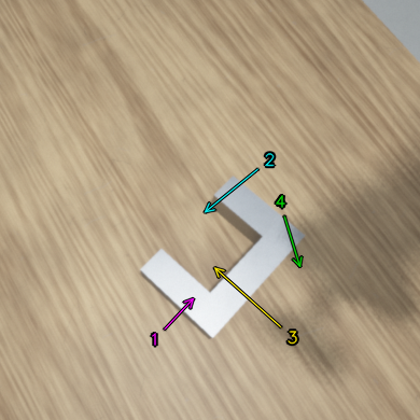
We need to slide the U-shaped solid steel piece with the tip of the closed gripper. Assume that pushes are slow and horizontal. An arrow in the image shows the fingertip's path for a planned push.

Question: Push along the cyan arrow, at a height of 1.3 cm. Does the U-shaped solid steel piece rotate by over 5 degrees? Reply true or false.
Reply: true
